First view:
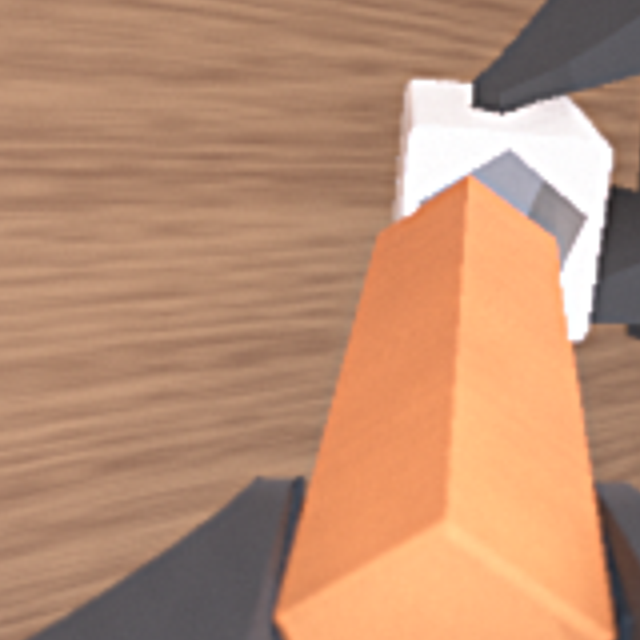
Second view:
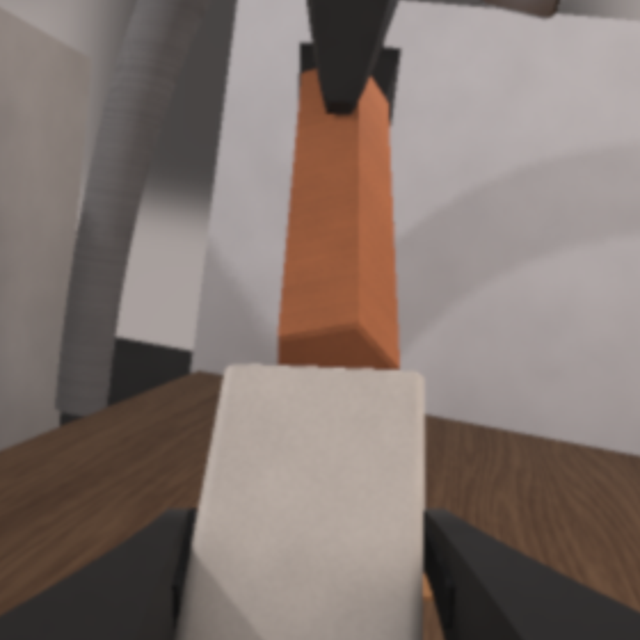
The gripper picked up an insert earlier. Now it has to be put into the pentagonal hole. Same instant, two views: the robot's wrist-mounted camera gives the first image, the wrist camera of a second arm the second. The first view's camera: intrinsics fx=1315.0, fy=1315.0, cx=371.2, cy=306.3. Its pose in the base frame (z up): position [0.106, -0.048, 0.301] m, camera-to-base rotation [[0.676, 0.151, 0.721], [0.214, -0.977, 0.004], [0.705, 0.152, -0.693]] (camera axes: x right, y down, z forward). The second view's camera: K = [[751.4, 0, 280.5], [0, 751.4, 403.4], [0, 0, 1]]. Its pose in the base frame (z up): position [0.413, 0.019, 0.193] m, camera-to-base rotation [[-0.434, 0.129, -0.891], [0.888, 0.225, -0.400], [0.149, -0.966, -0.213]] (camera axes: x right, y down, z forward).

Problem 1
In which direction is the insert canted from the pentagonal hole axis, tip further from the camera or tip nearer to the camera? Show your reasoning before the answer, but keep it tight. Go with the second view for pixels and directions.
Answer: Tip at (332, 369)
50 mm back along its center line: (336, 219)
If it were straight, that would be at (346, 209)
The difference has a component of 10.9 px further from the camera
At about 3.05 px/mm, that's 10.9 / 3.05 = 3.6 mm
Its back end leans asin(3.6 / 50) = 4° that way, so its tip points nearer to the camera
=> nearer
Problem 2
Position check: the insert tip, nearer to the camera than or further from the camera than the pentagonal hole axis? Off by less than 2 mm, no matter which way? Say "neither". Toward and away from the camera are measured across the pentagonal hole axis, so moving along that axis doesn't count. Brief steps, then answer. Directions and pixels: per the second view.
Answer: The second view: tip at (332, 369), pentagonal hole at (325, 419)
The first view: tip at (465, 262), pentagonal hole at (499, 236)
Let g be the gap along the axis, d the offset away from the second view's camera, and s the offset to the right in the second view
s ≈ 0.4 mm
In the second view it looks 10.8 mm out along the axis: 0.84 g - 0.54 d = 10.8
In the first view it looks -6.2 mm across the axis (right is positive): -0.95 d + 0.31 s = -6.2
Solving: g = 17.1 mm, d = 6.7 mm
=> further
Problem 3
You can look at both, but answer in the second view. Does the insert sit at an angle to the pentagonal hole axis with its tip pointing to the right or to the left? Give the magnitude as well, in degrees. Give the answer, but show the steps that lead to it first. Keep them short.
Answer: Tip at (332, 369)
50 mm back along its center line: (336, 219)
If it were straight, that would be at (346, 209)
The difference has a component of 9.4 px to the left
At about 3.97 px/mm, that's 9.4 / 3.97 = 2.4 mm
Its back end leans asin(2.4 / 50) = 3° that way, so its tip points to the right
=> right, 3°
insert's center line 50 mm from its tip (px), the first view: (458, 393)
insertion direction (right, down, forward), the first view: [0.01, -0.31, 0.95]
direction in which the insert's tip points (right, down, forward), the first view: [0.09, -0.35, 0.93]
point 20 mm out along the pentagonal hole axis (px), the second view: (333, 338)
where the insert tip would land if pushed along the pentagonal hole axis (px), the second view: (325, 437)
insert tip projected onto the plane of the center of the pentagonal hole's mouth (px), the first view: (460, 234)
